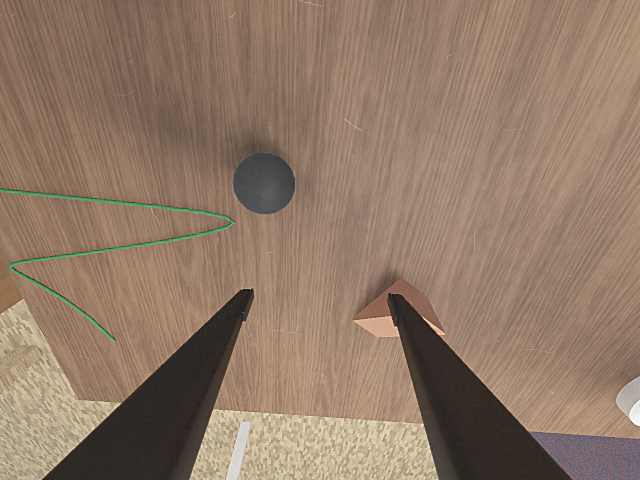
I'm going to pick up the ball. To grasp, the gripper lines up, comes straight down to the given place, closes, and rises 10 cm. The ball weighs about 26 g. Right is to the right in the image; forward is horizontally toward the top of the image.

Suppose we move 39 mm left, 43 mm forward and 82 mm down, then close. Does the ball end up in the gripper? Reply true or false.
false

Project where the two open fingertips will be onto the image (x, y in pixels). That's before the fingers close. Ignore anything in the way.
[218, 164] and [313, 166]
